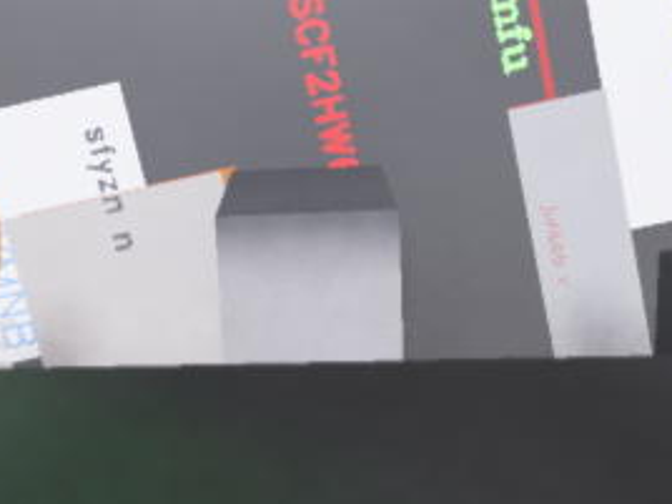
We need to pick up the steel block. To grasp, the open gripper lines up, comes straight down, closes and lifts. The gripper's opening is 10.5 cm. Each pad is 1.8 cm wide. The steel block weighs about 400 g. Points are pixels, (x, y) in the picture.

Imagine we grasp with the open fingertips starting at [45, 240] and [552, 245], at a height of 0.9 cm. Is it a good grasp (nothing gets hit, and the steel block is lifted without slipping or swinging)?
Yes
